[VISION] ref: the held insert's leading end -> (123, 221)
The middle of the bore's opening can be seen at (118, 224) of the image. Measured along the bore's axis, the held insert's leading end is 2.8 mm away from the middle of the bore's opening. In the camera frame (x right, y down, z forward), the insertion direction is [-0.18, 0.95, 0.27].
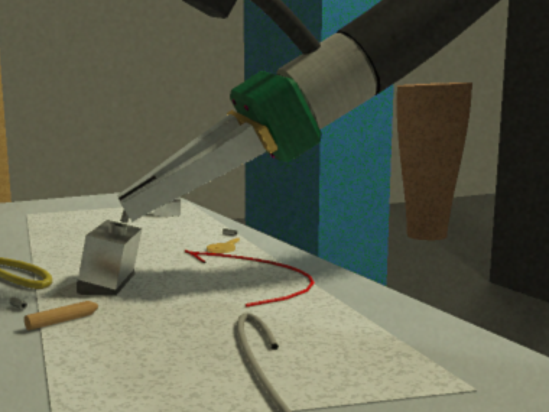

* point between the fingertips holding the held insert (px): (124, 208)
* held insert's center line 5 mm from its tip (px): (125, 216)
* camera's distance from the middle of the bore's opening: 56.7 cm
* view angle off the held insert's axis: 76°
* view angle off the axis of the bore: 75°
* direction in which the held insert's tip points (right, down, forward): [-0.27, 0.92, 0.27]
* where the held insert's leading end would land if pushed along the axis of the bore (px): (123, 225)
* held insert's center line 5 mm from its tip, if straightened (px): (125, 215)
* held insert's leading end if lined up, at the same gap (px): (118, 221)
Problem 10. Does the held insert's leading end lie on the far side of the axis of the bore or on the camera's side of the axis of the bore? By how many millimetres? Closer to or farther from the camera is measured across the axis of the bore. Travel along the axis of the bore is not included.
Can't tell exactly from this view: probably between 12 mm to the camera's side and 8 mm to the far side. A closer look or another angle would help.
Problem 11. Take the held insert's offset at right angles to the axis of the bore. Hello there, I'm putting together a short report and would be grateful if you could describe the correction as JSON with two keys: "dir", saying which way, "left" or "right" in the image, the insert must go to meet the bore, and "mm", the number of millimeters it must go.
{"dir": "left", "mm": 4}
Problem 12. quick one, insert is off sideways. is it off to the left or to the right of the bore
to the right
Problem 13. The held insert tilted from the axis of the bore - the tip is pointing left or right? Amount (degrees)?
Hard to tell from this view: somewhere between 35° left and 2° right. I'd look again from closer, or from another side.
